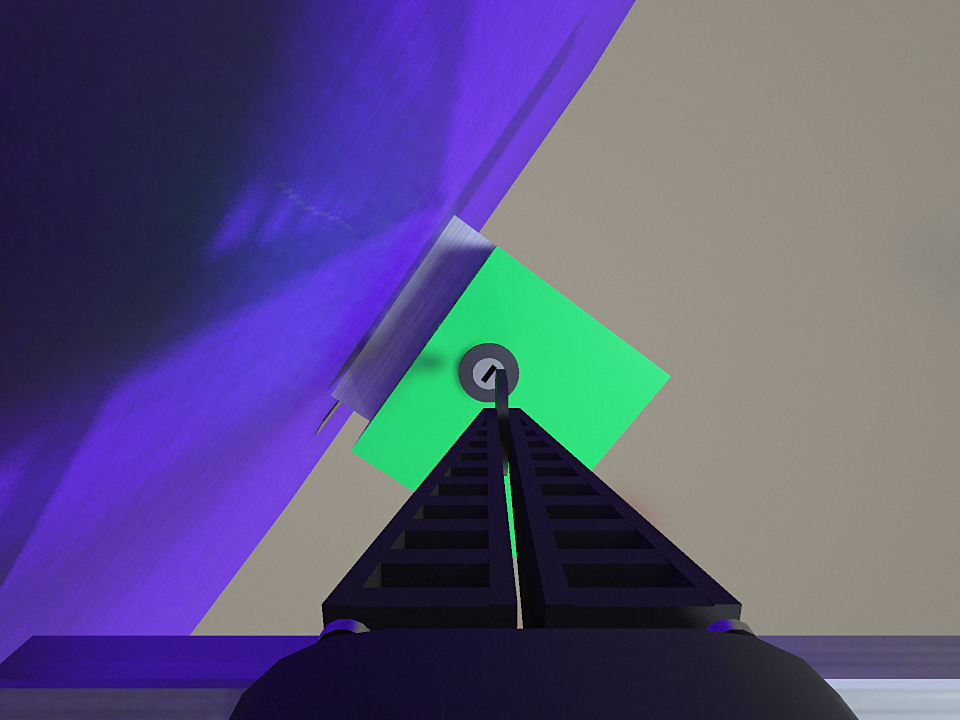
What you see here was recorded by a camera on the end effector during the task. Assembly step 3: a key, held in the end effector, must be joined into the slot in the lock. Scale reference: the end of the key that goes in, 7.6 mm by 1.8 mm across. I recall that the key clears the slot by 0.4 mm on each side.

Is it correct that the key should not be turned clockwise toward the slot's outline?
No
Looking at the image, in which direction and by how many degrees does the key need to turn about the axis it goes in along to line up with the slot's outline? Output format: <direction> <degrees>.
clockwise 36
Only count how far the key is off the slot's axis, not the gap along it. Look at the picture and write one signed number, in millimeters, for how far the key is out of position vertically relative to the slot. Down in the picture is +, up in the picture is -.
-5 mm
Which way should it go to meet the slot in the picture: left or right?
Left
